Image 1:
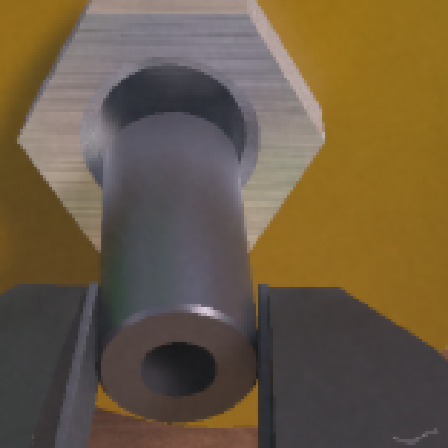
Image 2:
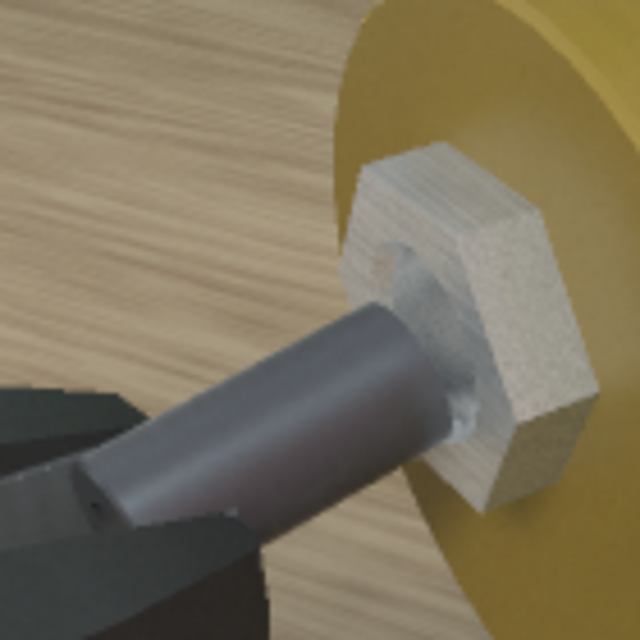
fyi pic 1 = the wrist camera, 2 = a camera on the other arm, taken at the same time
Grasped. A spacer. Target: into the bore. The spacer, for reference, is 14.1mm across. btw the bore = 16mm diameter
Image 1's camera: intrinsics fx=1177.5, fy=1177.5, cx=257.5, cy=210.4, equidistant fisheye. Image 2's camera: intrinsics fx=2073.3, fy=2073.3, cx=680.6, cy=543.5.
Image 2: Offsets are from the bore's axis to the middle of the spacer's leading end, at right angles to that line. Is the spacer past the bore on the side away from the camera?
Yes

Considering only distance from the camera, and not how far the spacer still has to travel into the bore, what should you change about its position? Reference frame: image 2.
Move it closer to the camera

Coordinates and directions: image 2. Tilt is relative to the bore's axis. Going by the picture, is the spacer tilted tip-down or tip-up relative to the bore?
tip-up

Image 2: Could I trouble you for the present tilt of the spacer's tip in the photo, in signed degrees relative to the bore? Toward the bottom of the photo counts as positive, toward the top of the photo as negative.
-9°

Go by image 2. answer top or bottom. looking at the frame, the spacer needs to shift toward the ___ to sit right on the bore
top
